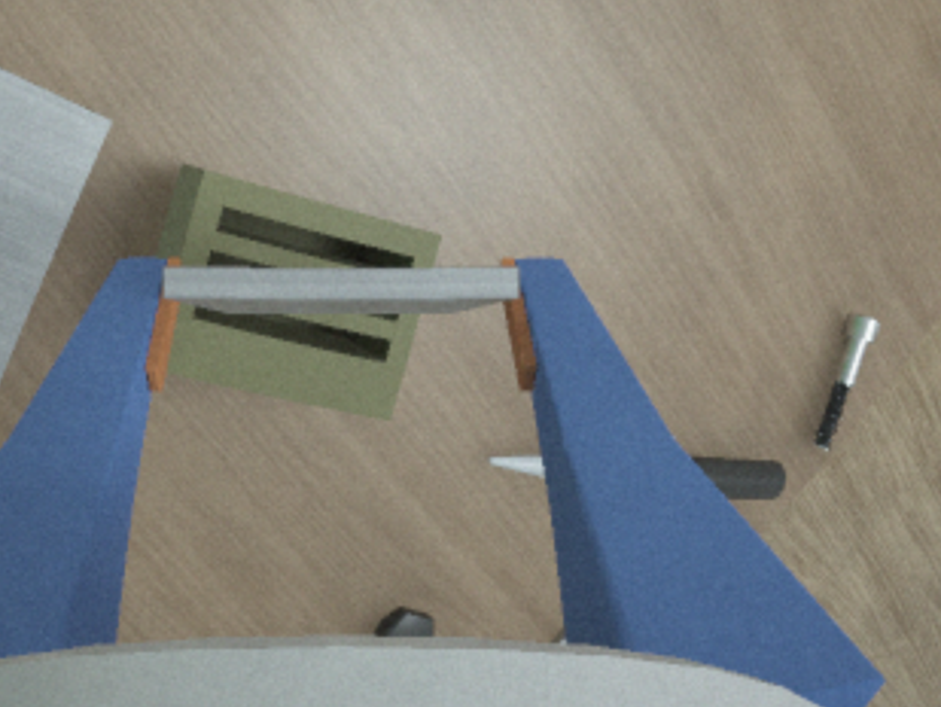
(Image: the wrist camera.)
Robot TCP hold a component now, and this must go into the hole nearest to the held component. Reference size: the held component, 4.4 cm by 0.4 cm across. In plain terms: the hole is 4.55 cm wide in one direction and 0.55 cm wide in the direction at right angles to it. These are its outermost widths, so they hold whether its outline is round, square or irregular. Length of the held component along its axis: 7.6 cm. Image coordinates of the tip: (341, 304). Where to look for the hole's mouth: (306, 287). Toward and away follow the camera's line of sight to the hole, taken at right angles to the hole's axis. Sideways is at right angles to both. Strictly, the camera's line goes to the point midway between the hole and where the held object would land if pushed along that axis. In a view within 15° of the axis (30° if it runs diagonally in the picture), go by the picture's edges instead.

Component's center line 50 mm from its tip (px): (341, 293)
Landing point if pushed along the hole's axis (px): (308, 285)
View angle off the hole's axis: 18°
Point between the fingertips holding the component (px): (341, 270)
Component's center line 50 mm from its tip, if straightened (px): (438, 358)

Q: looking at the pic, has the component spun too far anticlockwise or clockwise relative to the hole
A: anticlockwise

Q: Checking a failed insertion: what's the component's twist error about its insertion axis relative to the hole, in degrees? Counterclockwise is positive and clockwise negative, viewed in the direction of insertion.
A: 14°
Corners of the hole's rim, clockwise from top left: (210, 249), (403, 298), (396, 322), (203, 274)

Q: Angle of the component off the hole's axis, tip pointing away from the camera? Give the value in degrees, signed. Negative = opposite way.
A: 21

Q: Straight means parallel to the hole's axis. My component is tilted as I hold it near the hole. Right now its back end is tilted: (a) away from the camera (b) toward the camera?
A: b
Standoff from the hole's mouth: 24.7 mm
